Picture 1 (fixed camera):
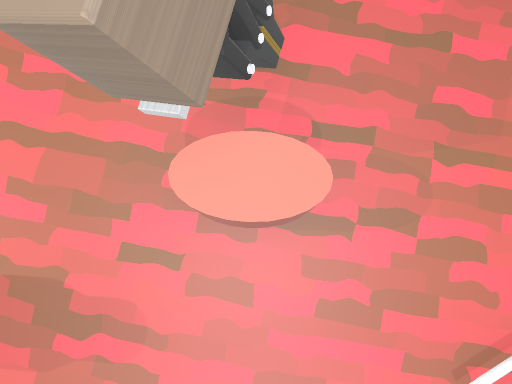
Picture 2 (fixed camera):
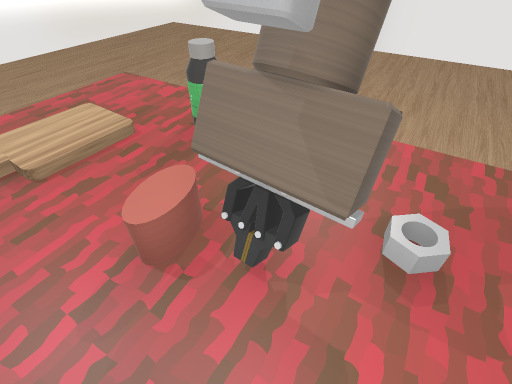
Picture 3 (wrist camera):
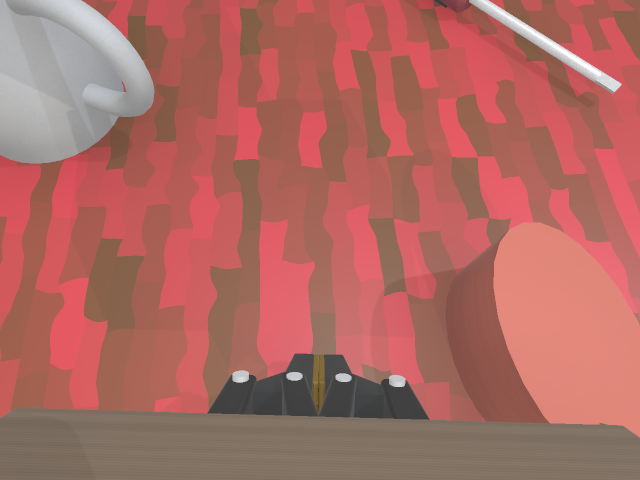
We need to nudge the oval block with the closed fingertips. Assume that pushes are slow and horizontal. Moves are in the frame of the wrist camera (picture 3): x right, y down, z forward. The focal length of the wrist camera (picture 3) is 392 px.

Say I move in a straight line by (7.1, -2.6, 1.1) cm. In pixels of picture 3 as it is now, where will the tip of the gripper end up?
(505, 303)

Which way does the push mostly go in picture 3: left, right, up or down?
right

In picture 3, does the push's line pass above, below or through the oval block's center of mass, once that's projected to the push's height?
Above it

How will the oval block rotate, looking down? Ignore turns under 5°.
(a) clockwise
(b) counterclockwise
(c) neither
a

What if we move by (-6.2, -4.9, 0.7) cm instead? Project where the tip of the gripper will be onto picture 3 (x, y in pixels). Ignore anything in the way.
(149, 242)

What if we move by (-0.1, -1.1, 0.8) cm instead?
(316, 345)

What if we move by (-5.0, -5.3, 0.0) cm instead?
(173, 229)
